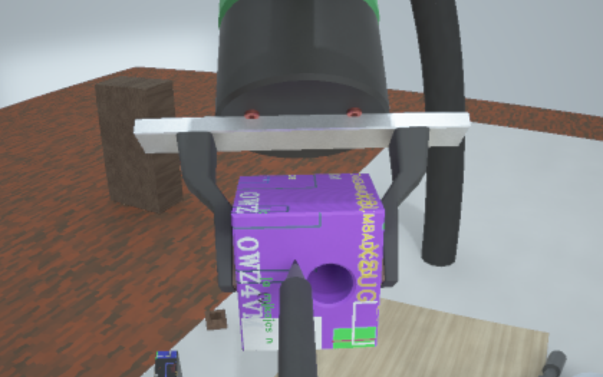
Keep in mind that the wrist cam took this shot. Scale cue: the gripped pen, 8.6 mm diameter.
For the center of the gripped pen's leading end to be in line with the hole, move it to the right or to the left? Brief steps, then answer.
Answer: Leading end at (295, 260), hole at (329, 285)
Gap along the axis ≈ 0.4 mm
Pushed straight in, it lands at (295, 260)
Its miss has a component of 32.2 px to the left
Scale that way ≈ 3.44 px/mm
Offset = 32.2 / 3.44 = 9.4 mm
So: Right

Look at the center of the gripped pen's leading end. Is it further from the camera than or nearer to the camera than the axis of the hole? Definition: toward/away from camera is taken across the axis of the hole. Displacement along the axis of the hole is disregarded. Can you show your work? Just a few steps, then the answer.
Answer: Leading end at (295, 260), hole at (329, 285)
Gap along the axis ≈ 0.4 mm
Pushed straight in, it lands at (295, 260)
Its miss has a component of 28.7 px nearer to the camera
Scale that way ≈ 2.93 px/mm
Offset = 28.7 / 2.93 = 9.8 mm
So: Nearer

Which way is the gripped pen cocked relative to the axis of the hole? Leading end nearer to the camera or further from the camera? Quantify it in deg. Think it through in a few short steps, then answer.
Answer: Leading end at (295, 260)
30 mm back along its center line: (296, 328)
If it were straight, that would be at (297, 321)
The difference has a component of 7.1 px further from the camera
At about 3.35 px/mm, that's 7.1 / 3.35 = 2.1 mm
Its tail end leans asin(2.1 / 30) = 4° that way, so its leading end points nearer to the camera
So: Nearer, 4°

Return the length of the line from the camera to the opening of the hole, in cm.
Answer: 16.0 cm

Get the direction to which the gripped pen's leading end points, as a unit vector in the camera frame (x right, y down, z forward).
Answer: [-0.01, -0.37, 0.93]
